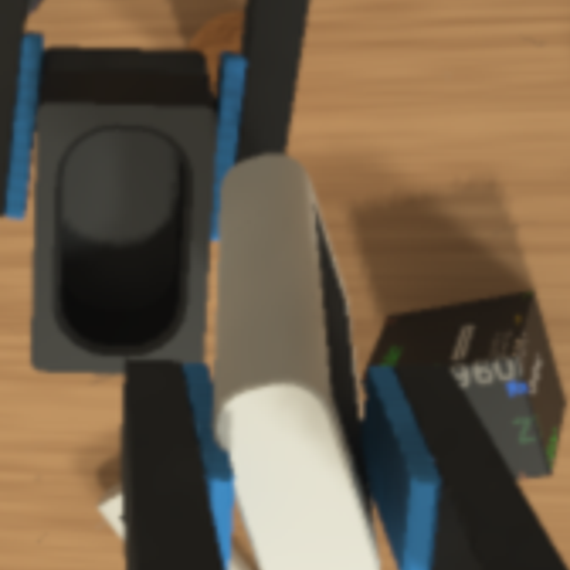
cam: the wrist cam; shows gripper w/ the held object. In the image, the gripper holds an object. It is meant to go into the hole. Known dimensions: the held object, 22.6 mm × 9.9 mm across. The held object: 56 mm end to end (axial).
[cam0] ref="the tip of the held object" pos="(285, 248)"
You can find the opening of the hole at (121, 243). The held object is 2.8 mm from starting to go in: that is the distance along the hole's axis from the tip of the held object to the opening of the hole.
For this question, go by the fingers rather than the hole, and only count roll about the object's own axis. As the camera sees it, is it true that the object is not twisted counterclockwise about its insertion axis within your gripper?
No
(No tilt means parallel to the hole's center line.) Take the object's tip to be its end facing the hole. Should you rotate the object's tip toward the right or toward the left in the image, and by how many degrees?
Toward the left, 4.2°
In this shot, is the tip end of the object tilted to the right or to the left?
It's tilted to the right.
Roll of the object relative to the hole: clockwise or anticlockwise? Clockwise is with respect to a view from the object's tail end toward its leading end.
anticlockwise
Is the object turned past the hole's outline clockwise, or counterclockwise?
counterclockwise
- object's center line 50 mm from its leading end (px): (295, 464)
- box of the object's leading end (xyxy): [221, 152, 347, 341]
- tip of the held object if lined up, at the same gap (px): (122, 252)
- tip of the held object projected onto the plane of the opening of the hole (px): (282, 239)
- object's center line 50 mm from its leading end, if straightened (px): (338, 467)
